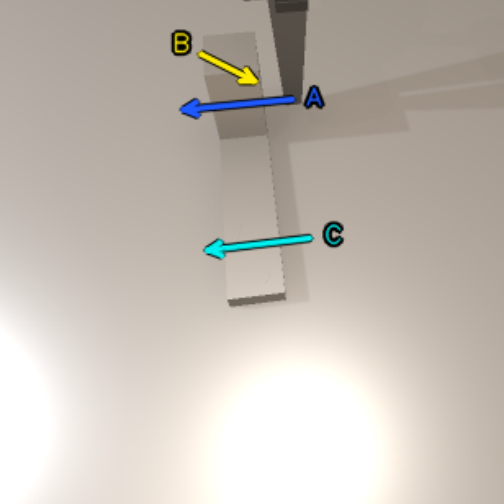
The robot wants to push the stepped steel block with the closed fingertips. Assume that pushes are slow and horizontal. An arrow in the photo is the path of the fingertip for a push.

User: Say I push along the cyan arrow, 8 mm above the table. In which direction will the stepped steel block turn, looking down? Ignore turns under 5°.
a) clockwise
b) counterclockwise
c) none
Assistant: a
